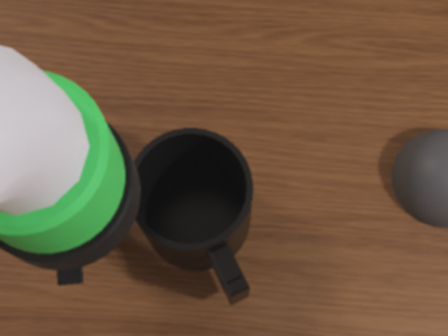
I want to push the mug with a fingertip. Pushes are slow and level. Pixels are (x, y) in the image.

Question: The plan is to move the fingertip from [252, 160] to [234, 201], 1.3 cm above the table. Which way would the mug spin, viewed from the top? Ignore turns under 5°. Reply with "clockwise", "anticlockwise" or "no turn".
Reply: clockwise
